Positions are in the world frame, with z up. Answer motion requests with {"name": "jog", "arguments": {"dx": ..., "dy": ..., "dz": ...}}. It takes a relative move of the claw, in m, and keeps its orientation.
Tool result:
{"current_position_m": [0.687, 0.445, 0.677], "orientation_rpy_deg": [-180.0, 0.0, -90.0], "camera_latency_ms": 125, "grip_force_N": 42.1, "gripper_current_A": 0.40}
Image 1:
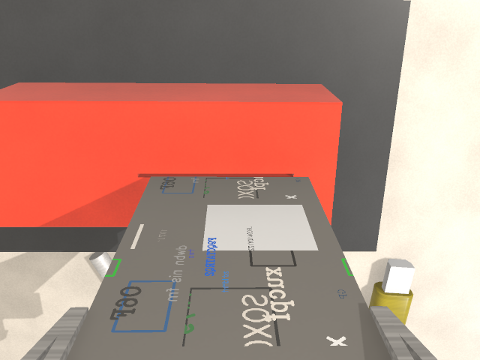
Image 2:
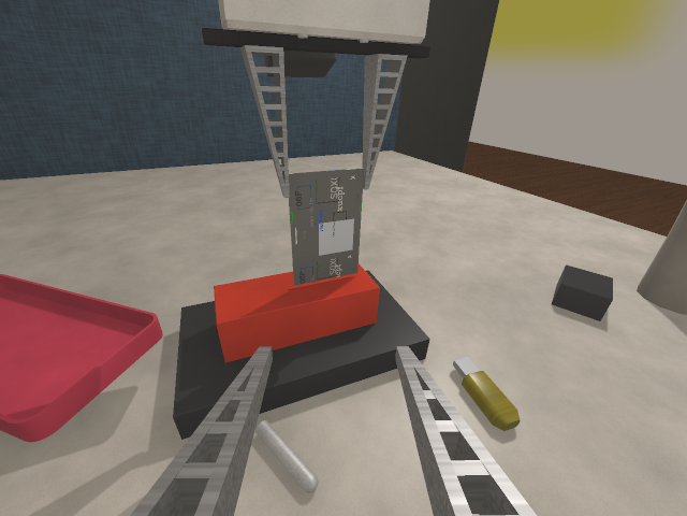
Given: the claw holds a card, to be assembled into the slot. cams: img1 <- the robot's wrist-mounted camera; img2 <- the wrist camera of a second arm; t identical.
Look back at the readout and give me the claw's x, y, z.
[0.687, 0.445, 0.677]
